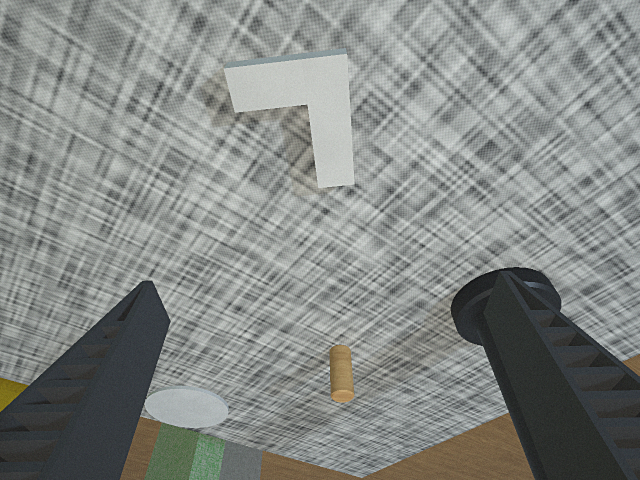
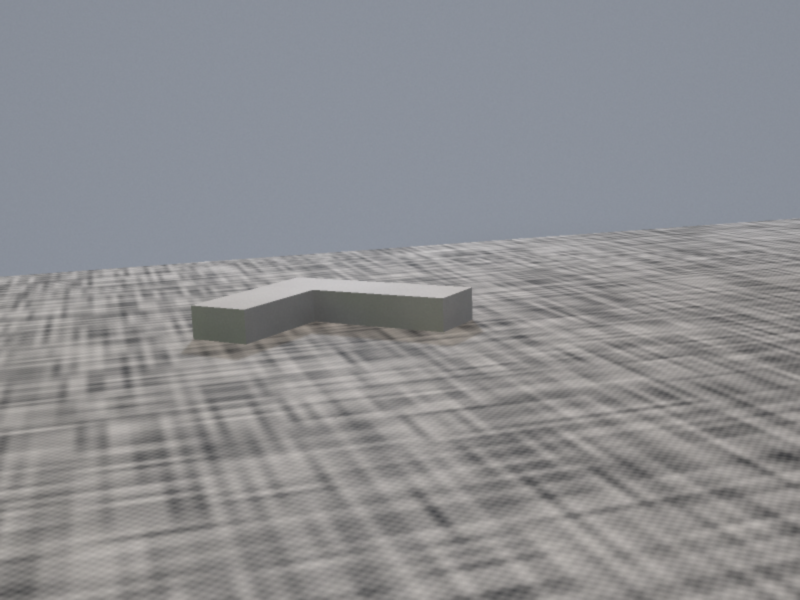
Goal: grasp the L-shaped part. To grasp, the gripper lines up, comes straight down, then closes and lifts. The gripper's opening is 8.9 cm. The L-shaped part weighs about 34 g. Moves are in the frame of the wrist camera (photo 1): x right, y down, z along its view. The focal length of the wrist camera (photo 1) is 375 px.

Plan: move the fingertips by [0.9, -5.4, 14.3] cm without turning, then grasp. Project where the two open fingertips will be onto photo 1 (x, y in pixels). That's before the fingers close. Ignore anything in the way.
[267, 183] and [404, 179]

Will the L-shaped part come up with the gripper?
No
